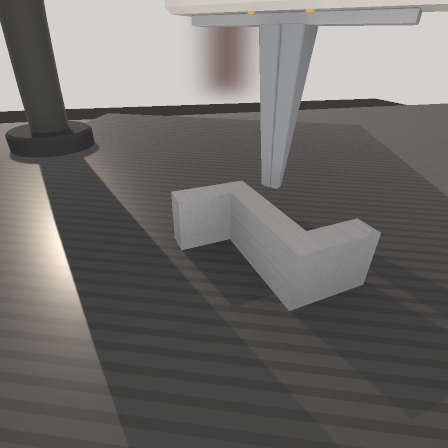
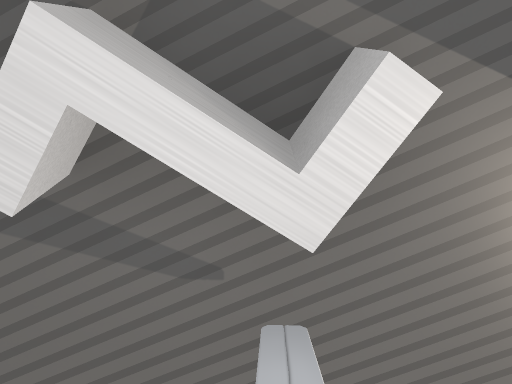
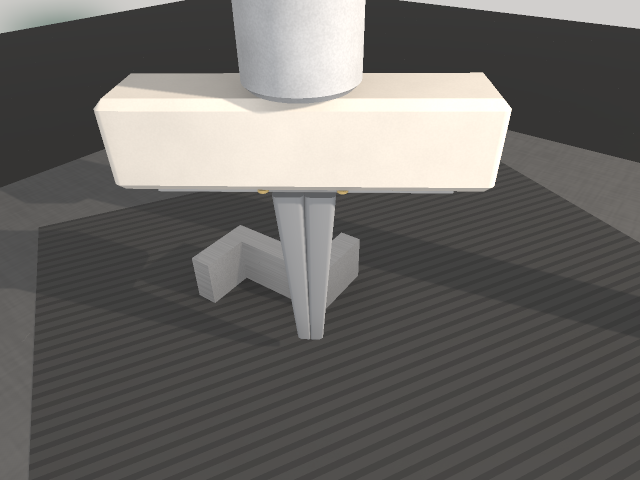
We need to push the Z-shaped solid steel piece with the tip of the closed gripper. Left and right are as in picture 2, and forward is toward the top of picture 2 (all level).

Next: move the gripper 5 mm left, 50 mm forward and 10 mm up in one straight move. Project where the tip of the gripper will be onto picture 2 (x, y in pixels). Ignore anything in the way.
[272, 195]

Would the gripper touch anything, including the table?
Yes.
